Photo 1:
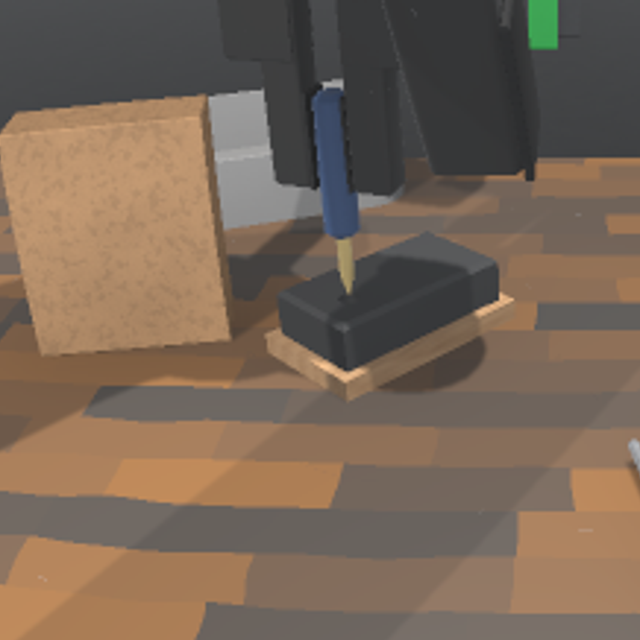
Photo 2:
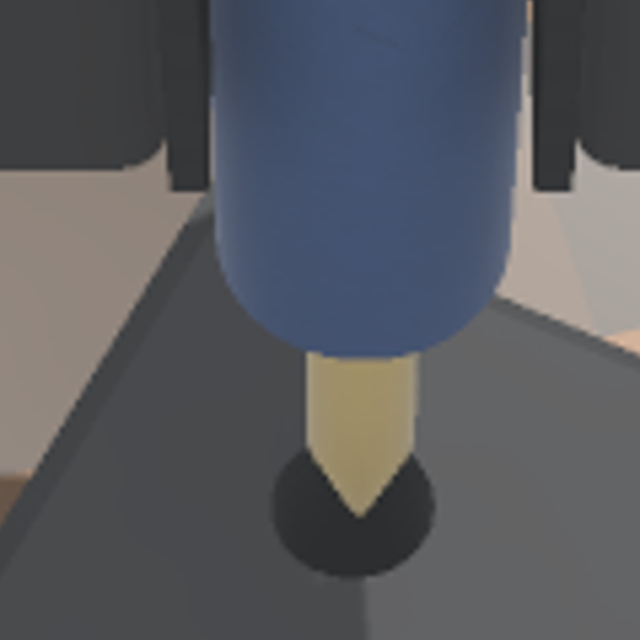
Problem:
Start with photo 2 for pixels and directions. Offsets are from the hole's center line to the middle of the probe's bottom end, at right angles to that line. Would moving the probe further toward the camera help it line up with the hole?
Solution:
No
